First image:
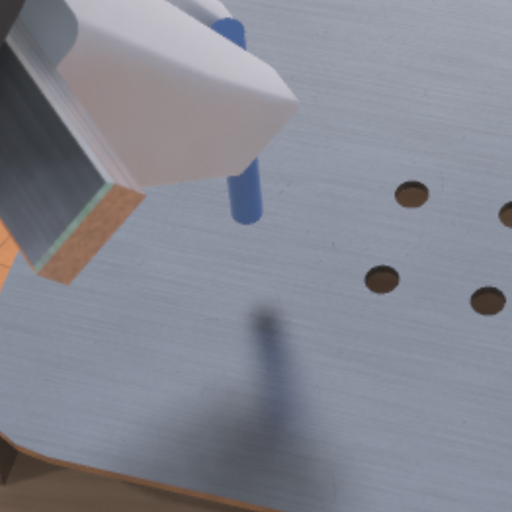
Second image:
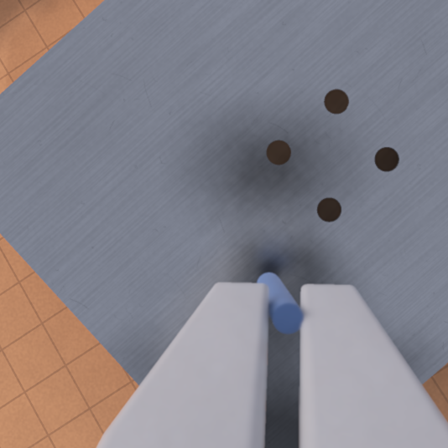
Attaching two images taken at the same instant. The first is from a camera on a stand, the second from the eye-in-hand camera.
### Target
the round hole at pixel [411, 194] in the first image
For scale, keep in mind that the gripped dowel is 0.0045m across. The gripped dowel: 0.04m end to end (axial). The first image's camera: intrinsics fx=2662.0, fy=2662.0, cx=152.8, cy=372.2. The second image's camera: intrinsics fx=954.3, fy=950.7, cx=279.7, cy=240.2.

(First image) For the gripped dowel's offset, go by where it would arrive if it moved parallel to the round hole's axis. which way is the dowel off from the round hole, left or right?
left

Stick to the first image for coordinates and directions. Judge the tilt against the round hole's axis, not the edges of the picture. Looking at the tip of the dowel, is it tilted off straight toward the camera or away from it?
Away

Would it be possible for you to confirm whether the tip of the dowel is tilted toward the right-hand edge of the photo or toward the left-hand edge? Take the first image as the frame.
It is tilted toward the left-hand edge.

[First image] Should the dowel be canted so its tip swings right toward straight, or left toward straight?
Right

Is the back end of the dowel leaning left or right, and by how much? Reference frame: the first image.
Right, 2°

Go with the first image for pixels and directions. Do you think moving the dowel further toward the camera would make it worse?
Yes

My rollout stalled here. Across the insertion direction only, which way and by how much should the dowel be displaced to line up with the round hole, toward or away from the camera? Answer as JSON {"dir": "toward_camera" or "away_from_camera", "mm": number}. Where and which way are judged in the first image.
{"dir": "away_from_camera", "mm": 9.2}

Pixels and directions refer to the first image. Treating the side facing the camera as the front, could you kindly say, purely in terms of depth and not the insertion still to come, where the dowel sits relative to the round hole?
In front of it
